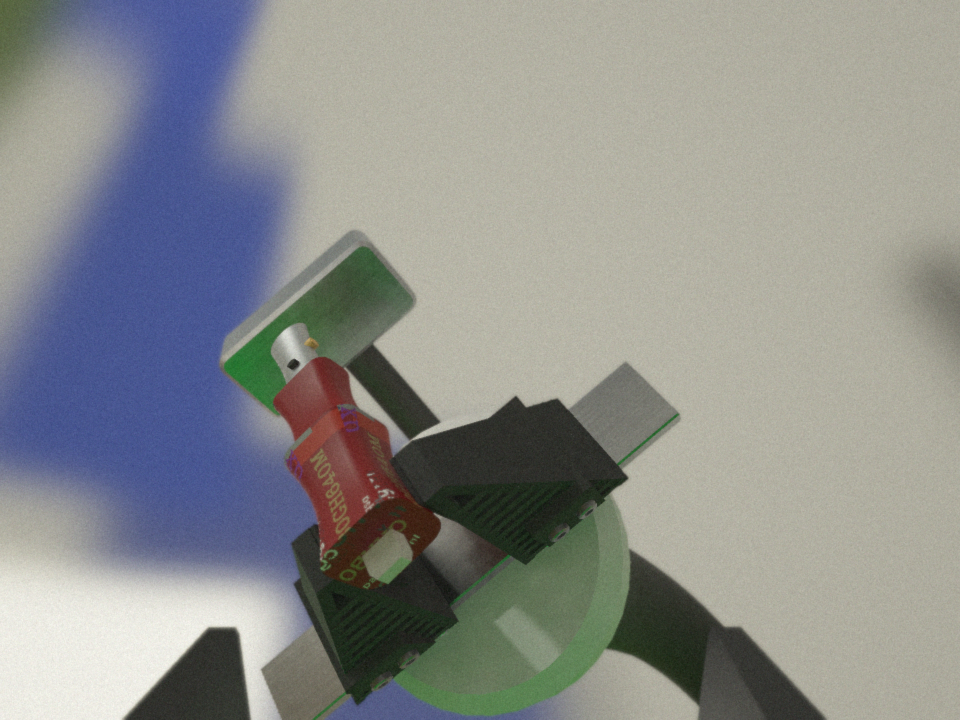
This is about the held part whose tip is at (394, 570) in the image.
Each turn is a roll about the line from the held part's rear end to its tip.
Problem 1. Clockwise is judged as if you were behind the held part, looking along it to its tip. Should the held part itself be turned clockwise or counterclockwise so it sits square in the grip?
Counterclockwise
